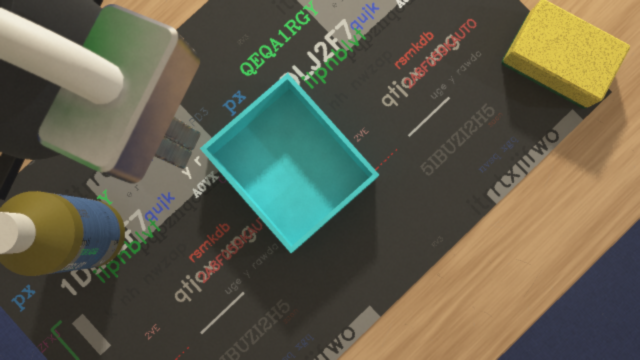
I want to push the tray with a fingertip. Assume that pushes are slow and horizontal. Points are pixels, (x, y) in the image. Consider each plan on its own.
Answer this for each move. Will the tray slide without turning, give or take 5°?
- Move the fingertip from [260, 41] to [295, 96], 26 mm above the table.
No.
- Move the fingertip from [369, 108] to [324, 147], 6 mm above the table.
Yes.
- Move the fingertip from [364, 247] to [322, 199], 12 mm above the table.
Yes.
